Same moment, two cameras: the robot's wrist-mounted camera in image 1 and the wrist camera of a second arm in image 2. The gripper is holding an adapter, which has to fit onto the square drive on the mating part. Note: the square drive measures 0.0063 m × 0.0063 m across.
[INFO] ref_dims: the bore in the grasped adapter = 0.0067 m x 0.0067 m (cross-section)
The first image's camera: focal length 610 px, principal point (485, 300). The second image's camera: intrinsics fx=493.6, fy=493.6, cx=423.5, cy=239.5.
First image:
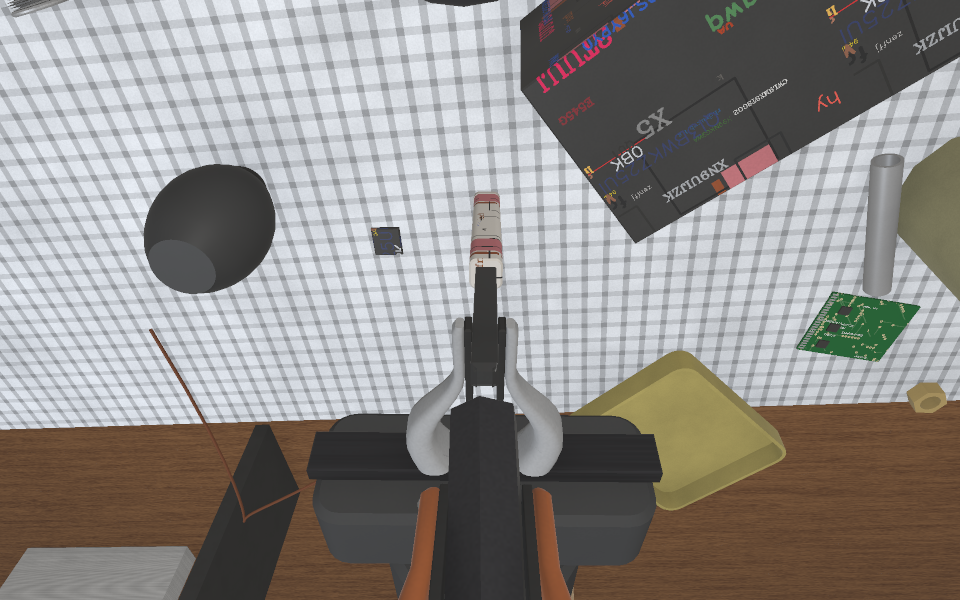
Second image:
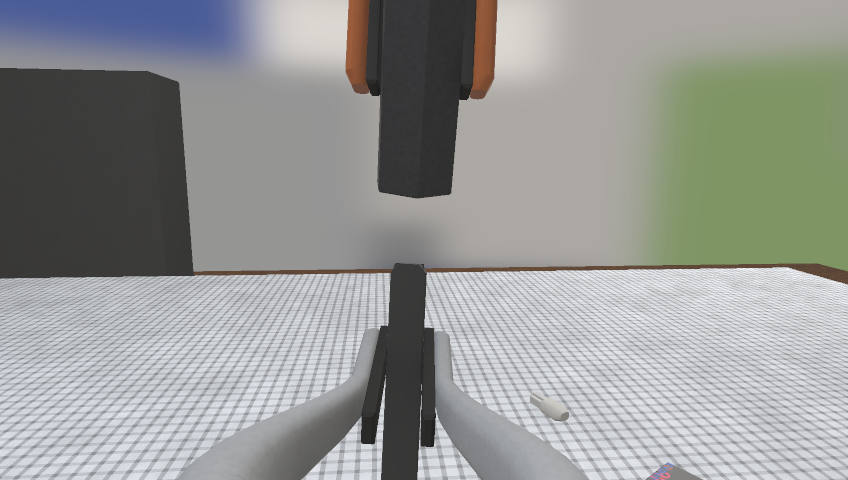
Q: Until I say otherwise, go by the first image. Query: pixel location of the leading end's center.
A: (484, 415)
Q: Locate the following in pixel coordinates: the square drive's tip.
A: (484, 377)
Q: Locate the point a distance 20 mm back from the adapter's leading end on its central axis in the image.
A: (485, 508)
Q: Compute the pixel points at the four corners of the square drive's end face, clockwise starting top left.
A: (473, 368), (496, 368), (495, 387), (473, 387)
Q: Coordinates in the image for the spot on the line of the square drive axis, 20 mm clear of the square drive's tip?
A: (483, 435)
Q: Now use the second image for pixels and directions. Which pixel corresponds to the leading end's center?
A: (413, 188)
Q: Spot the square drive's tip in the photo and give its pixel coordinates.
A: (409, 263)
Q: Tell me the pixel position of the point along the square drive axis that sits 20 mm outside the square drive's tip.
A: (414, 153)
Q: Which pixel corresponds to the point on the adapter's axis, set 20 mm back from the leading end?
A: (419, 72)
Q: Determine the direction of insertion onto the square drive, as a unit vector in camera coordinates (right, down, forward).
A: [-0.05, 1.00, -0.02]
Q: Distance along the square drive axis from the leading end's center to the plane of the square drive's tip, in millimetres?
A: 13.6 mm
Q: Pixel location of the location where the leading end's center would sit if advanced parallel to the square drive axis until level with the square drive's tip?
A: (409, 263)
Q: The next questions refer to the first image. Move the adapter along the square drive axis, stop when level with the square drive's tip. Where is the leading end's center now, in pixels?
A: (484, 377)
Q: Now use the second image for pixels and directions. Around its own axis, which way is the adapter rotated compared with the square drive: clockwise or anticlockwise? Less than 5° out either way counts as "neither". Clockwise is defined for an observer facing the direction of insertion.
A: Anticlockwise
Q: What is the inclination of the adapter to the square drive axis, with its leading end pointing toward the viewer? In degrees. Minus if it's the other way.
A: -19.9
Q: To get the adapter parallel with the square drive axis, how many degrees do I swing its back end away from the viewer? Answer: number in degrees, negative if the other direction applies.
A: 19.9
